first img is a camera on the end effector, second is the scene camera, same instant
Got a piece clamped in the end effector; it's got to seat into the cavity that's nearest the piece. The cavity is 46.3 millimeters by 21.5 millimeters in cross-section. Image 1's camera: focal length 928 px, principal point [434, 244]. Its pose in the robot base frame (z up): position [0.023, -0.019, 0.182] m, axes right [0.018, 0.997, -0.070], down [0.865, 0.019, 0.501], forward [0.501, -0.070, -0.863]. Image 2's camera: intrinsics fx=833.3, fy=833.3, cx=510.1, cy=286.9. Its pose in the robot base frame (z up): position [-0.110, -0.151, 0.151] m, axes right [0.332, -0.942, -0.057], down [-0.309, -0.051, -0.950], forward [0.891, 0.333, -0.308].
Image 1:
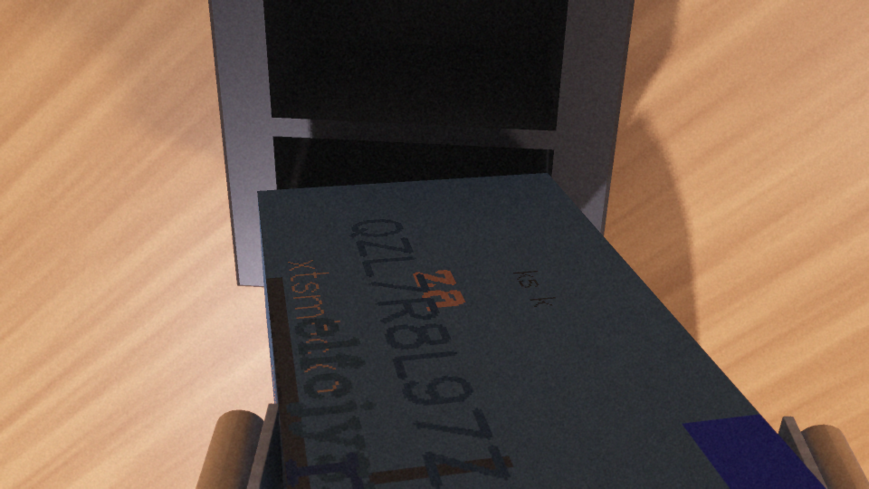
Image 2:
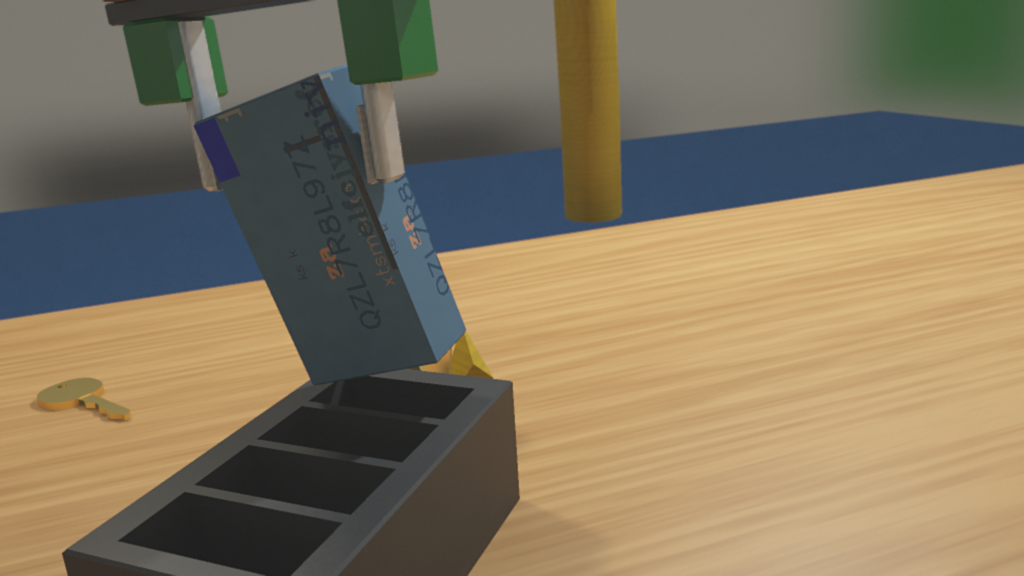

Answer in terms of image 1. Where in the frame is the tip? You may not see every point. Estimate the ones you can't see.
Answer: [405, 240]

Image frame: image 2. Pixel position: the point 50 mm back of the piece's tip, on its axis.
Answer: [324, 206]

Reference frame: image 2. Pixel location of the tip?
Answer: [390, 359]

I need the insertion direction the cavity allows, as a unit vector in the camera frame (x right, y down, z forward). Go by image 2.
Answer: [0.06, 0.95, 0.31]

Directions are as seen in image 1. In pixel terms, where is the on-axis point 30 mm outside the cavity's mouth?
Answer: [392, 298]

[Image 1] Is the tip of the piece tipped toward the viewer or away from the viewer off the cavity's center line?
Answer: away

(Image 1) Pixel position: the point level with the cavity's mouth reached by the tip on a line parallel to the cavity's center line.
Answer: [412, 207]

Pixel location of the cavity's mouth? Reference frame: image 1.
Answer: [411, 201]

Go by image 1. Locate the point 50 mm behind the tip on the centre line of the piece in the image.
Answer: [485, 426]

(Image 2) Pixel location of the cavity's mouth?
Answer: [391, 394]

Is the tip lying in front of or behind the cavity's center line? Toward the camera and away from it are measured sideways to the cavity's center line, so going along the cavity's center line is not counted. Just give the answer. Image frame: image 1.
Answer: behind

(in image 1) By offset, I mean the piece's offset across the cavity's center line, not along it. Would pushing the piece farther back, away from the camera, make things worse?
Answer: Yes

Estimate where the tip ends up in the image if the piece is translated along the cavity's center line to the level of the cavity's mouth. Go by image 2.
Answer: [393, 393]

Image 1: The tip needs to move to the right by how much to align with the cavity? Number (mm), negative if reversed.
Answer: -0.3

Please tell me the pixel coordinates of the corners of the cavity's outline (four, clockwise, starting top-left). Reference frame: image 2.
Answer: [308, 401], [346, 373], [475, 388], [444, 419]

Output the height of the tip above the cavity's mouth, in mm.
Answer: 11.2 mm

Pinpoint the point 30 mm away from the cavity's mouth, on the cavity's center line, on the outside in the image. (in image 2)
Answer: [381, 302]

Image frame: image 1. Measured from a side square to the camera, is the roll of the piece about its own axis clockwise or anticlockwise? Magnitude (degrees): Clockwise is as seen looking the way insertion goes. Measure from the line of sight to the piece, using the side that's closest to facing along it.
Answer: clockwise, 21°

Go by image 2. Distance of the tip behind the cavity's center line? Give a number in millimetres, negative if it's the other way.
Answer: 1.1

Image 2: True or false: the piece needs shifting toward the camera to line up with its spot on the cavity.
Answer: True
